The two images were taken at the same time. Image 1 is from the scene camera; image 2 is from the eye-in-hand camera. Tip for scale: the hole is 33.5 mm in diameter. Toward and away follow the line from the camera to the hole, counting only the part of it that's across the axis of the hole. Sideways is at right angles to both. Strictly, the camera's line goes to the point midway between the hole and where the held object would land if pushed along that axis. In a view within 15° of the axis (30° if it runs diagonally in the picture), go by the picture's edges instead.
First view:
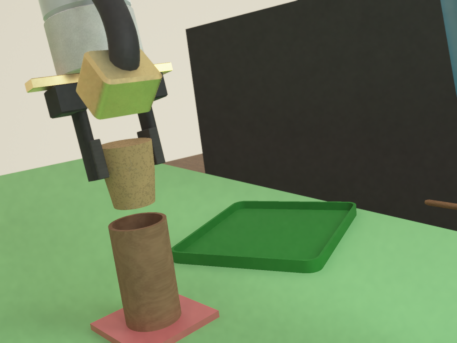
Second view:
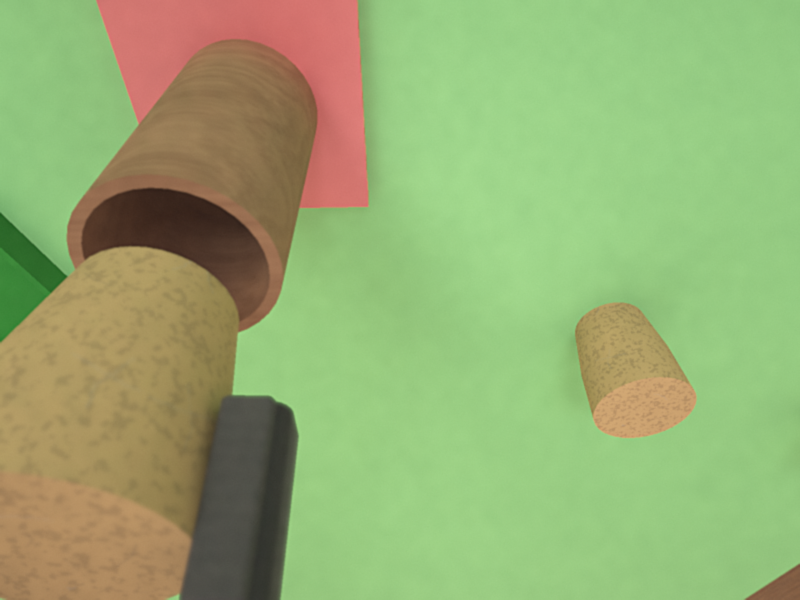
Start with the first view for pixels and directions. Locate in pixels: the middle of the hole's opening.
[137, 221]
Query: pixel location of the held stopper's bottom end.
[134, 203]
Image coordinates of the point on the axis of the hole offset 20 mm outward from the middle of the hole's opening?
[132, 192]
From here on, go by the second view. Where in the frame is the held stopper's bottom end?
[156, 311]
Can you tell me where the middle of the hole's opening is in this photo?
[178, 266]
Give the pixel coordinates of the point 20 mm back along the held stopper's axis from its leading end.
[112, 407]
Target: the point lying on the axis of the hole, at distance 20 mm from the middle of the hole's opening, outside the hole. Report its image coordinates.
[142, 345]
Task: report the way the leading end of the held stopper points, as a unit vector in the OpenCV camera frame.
[-0.02, -0.66, 0.75]
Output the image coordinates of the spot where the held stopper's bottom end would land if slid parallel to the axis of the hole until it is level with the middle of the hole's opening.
[177, 267]
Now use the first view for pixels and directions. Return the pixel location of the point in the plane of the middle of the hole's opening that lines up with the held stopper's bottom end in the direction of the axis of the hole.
[137, 221]
